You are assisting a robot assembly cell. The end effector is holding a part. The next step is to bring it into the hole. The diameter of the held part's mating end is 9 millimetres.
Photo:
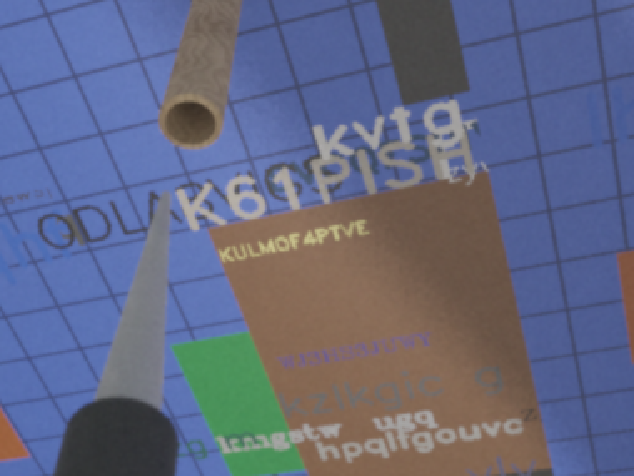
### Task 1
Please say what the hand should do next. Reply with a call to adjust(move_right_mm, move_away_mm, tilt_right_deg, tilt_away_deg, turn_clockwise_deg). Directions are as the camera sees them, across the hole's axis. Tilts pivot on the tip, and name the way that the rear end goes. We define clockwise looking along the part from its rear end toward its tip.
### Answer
adjust(1.5, -0.2, -2, 6, 0)
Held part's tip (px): (166, 195)
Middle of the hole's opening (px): (190, 123)
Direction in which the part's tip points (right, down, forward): [0.03, -0.36, 0.93]
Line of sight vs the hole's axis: 33°
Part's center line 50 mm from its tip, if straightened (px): (107, 441)
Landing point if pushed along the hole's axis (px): (183, 122)
